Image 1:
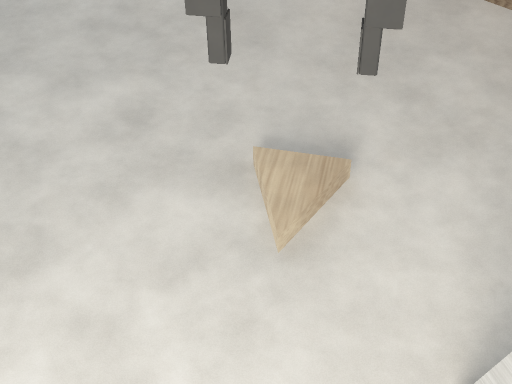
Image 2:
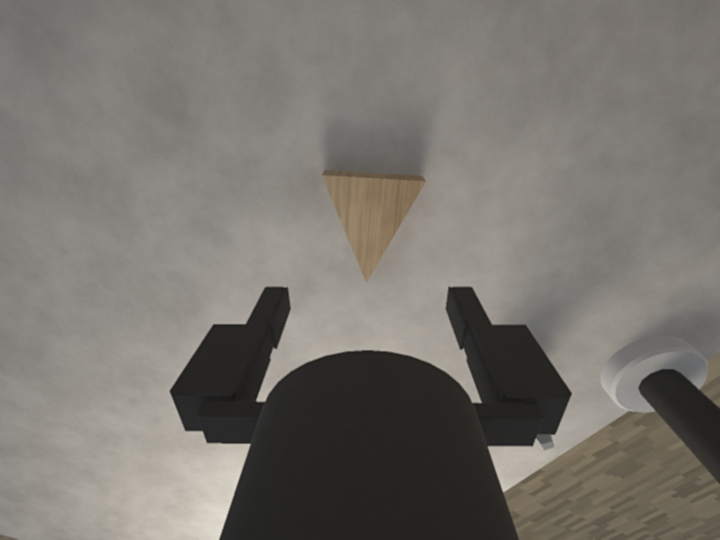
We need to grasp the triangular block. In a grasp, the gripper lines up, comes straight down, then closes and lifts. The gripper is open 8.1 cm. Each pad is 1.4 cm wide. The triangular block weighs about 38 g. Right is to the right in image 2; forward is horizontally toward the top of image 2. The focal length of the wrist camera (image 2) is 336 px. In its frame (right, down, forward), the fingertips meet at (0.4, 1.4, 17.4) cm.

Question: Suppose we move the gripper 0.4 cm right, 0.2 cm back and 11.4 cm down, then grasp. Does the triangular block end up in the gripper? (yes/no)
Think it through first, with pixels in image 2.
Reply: Open fingertips: (323, 224) and (422, 223)
Their height above the table: 0.8 cm
Way in: clear.
The fingers overlap it by 1.0 cm from their tips.
Width at the pads: 4.8 cm
Once gripped, the pads press on it about 25° from head-on.
Weight: about 38 g
Center of mass: (371, 213), 1.0 cm horizontally from the middle of where it's gripped
The pads can hold that.
Answer: yes
